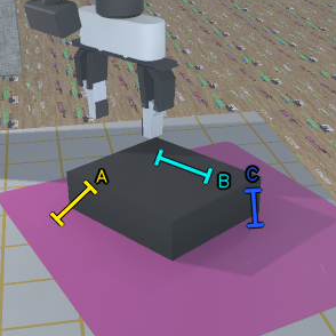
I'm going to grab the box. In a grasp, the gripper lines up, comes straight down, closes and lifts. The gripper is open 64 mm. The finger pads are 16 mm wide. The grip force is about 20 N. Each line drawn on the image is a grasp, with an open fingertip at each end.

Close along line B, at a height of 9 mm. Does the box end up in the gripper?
No
